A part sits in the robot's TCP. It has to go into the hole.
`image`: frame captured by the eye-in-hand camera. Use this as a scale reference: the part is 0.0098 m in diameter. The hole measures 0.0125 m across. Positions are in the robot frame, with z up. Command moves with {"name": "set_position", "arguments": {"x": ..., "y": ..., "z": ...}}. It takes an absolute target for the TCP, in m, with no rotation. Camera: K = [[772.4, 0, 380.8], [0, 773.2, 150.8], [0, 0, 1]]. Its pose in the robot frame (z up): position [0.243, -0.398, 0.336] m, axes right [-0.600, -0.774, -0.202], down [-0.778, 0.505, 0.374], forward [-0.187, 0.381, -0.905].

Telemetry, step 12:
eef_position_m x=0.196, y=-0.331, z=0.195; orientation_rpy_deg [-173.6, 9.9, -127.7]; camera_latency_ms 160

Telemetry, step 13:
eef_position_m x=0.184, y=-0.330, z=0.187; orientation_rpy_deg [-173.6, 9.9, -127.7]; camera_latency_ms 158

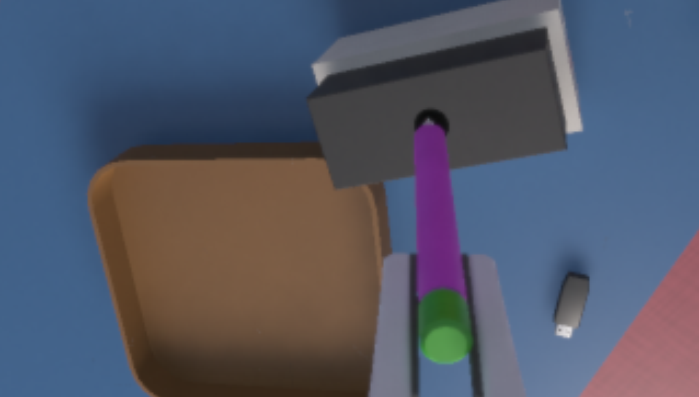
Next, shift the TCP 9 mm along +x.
{"name": "set_position", "arguments": {"x": 0.193, "y": -0.330, "z": 0.187}}

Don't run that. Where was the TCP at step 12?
x=0.196, y=-0.331, z=0.195
